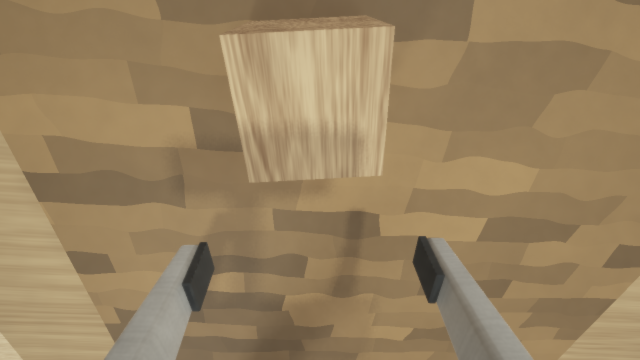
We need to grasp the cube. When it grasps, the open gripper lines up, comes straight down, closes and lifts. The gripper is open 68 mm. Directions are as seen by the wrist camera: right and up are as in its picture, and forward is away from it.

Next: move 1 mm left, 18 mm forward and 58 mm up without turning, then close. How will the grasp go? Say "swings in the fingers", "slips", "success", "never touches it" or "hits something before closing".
success
